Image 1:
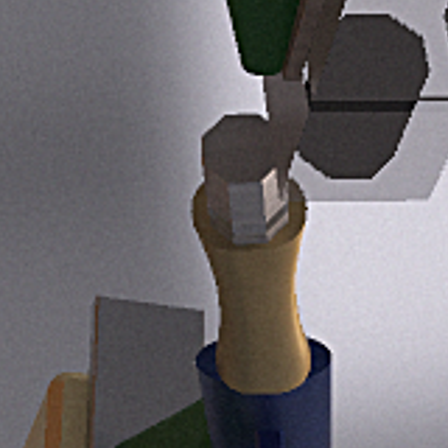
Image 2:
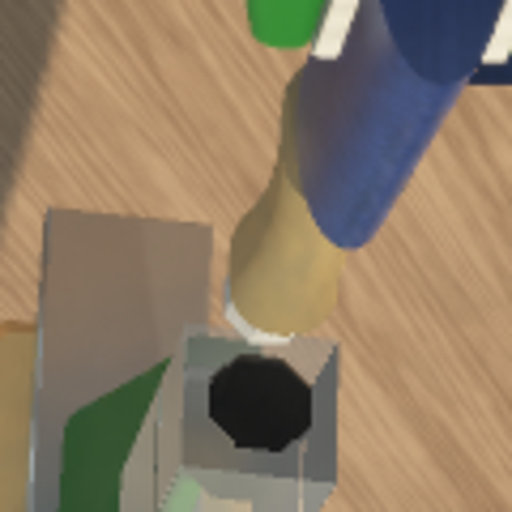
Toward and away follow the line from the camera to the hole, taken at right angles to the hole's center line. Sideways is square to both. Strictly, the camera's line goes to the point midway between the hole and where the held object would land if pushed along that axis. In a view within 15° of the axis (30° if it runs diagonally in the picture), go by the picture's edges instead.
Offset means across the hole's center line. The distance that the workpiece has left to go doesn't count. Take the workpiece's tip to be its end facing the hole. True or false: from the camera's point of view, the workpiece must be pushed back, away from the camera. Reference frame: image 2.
False
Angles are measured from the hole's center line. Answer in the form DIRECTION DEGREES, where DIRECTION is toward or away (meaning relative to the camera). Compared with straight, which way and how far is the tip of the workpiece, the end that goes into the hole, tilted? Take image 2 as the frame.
away 13
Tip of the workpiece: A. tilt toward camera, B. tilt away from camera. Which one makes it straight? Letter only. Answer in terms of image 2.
A
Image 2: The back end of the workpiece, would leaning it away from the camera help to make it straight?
Yes
